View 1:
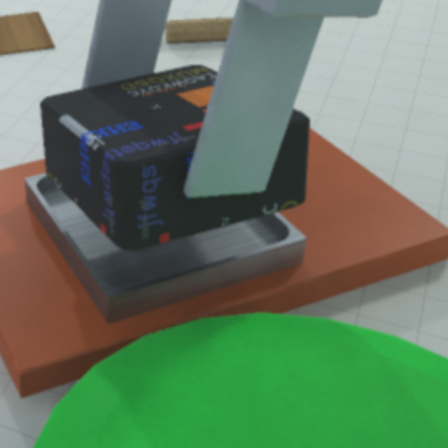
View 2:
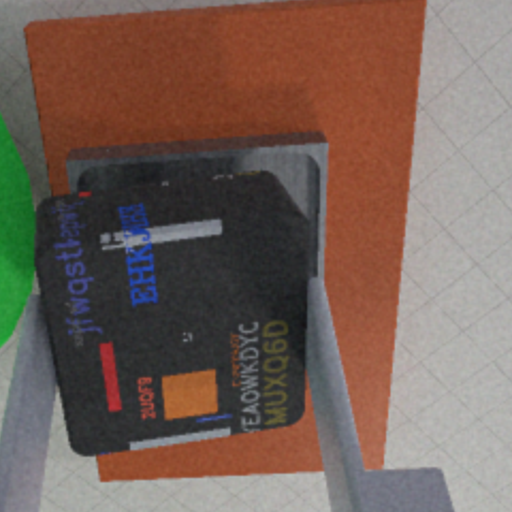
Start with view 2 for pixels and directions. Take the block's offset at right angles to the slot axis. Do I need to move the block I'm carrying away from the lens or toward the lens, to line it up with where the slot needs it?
I need to move it away from the lens.

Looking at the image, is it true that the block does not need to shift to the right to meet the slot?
No

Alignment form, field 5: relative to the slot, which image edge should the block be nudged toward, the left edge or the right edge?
Right edge

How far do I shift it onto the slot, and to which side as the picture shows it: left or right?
8.7 mm to the right

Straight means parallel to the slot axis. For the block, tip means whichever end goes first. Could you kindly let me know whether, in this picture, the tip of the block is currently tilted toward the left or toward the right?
The tip is tilted toward the left.

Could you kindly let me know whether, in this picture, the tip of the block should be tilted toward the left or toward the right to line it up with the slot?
The tip should be tilted toward the right.
